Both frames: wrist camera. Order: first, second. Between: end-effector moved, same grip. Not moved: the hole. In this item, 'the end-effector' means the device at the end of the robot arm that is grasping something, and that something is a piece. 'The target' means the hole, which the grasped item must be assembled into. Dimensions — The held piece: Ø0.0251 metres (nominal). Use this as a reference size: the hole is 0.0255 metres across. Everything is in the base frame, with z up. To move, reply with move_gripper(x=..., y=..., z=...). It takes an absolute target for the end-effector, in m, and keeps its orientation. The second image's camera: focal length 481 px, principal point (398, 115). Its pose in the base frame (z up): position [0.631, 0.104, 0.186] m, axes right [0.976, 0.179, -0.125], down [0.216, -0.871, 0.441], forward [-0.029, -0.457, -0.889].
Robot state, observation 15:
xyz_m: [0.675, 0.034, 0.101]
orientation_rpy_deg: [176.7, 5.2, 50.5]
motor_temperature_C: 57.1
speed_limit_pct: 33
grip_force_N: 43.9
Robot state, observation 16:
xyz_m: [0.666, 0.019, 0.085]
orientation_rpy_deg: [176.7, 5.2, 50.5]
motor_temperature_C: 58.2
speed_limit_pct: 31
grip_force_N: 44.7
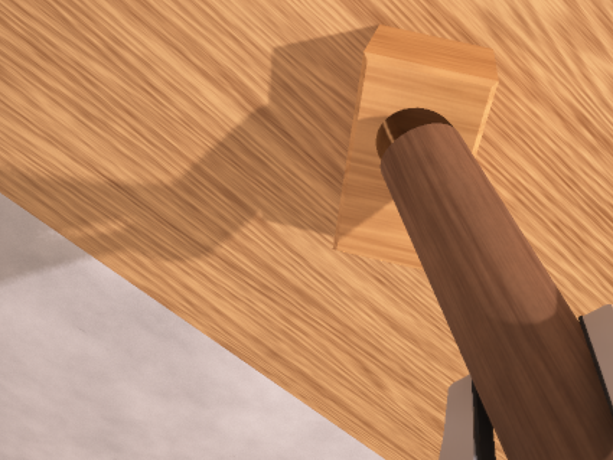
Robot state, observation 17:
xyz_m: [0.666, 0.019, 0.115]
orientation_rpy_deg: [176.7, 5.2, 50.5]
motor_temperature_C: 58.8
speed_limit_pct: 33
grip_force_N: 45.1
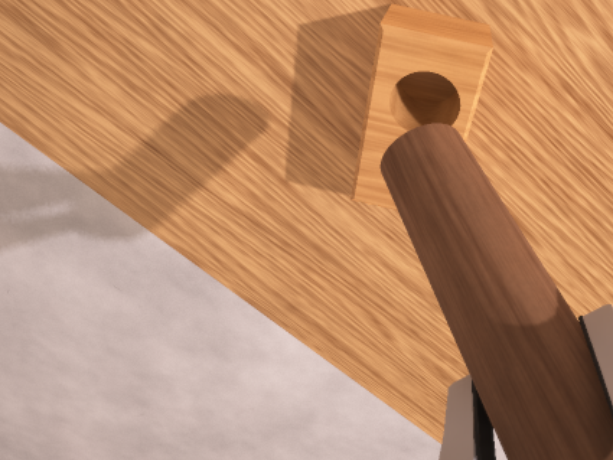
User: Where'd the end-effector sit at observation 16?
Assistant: [0.666, 0.019, 0.085]
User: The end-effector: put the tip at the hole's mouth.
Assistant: move_gripper(x=0.664, y=0.017, z=0.077)
